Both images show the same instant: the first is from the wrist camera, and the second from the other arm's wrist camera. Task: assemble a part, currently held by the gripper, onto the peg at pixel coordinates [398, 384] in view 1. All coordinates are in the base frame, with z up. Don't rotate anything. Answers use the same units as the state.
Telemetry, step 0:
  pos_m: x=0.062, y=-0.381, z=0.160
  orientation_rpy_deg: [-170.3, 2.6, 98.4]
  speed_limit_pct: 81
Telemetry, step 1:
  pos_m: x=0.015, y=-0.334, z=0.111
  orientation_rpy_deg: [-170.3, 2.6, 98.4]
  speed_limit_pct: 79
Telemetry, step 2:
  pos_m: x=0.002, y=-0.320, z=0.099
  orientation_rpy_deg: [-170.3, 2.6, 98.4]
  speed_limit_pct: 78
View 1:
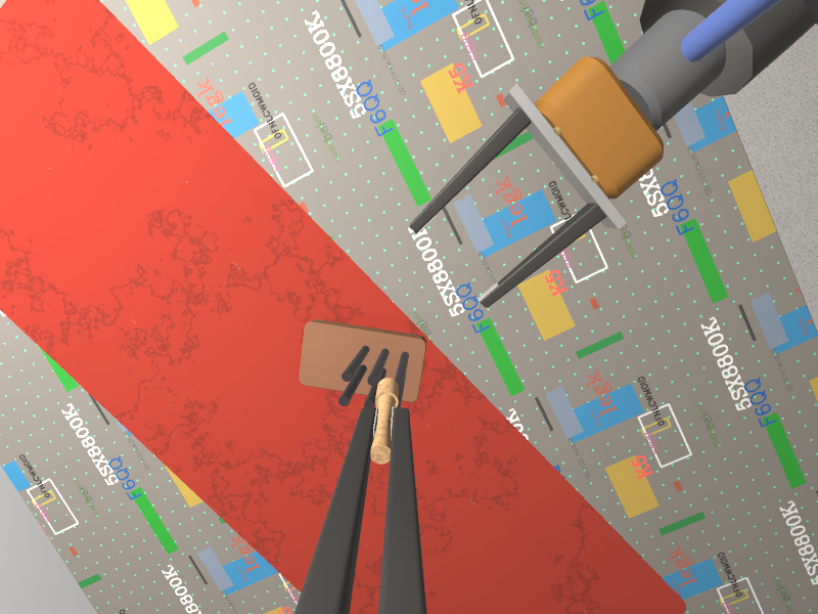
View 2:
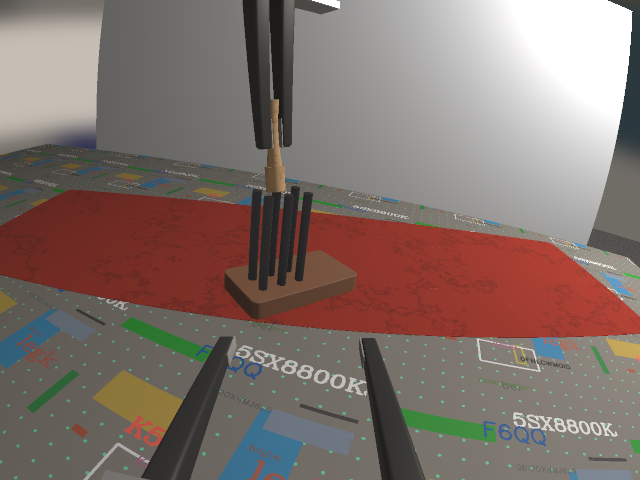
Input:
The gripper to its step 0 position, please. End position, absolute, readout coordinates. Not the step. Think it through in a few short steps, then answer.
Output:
Now at x=0.002, y=-0.320, z=0.099
Move by x=0.060, y=-0.061, z=0.061
x: 0.002 + 0.060 = 0.062
y: -0.320 - 0.061 = -0.381
z: 0.099 + 0.061 = 0.160
So: x=0.062, y=-0.381, z=0.160
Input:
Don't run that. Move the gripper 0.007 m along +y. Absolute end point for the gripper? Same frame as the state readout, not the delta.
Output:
x=0.002, y=-0.313, z=0.099
